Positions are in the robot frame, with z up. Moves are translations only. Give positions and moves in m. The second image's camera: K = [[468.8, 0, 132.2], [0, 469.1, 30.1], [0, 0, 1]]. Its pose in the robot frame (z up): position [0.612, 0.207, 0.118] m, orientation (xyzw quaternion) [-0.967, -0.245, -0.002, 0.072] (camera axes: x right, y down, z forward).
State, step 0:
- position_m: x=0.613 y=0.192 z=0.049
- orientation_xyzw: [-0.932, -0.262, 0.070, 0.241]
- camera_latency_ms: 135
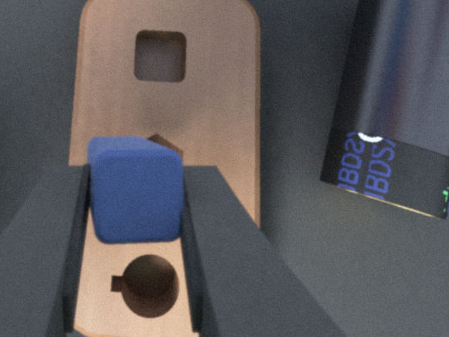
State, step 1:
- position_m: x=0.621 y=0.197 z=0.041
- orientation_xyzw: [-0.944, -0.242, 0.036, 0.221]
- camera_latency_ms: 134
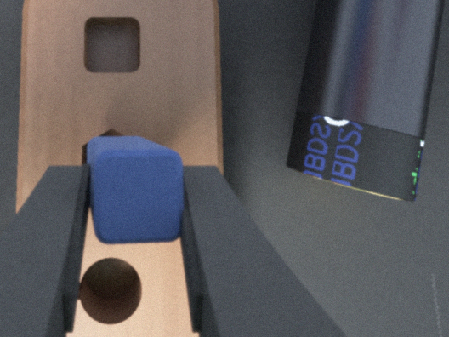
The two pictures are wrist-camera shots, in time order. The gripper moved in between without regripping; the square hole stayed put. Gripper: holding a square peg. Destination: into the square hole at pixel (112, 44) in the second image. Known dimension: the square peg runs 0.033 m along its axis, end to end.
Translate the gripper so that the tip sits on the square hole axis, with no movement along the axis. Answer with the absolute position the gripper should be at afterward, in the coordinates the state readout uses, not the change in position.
x=0.608 y=0.219 z=0.041
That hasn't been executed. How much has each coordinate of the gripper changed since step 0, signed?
x=0.008 y=0.005 z=-0.008
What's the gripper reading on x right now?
0.621
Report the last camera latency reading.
134 ms
